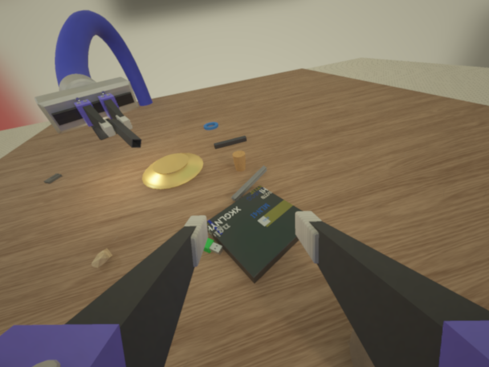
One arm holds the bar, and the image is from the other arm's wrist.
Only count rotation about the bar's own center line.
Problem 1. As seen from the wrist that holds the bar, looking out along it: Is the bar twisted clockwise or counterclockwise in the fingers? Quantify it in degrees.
26° counterclockwise

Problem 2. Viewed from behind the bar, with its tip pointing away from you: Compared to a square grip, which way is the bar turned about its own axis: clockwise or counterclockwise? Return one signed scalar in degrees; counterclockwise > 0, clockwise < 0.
26

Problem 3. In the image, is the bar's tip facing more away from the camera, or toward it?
Toward

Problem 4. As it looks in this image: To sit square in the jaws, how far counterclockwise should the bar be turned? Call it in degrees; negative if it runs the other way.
26
